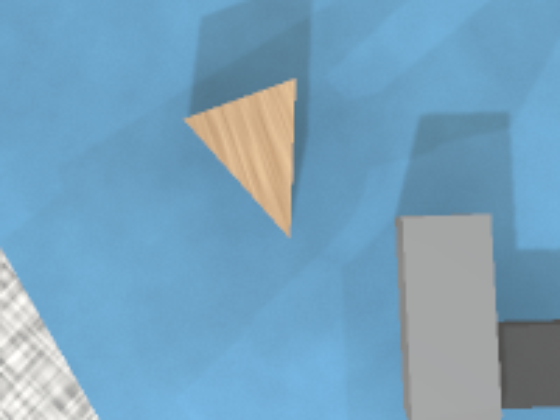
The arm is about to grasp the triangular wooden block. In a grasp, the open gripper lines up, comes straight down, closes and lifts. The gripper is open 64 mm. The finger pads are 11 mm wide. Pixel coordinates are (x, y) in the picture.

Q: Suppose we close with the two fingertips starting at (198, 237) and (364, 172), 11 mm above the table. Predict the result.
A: It's held firmly, and lifts cleanly.
